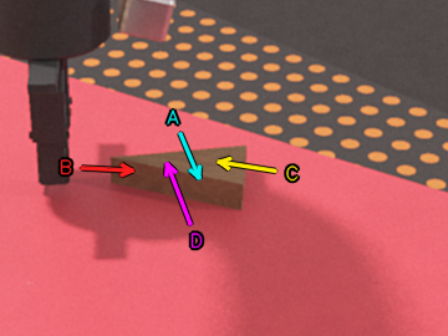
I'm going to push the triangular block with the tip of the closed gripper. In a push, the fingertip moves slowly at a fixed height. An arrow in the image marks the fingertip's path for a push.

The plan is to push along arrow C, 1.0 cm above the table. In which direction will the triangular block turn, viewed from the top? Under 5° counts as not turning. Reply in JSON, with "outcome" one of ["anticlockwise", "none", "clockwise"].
{"outcome": "anticlockwise"}

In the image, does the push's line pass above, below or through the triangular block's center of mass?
Above it

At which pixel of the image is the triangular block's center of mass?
(199, 174)

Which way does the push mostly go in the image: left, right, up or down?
left

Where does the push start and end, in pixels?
From (275, 170) to (219, 162)
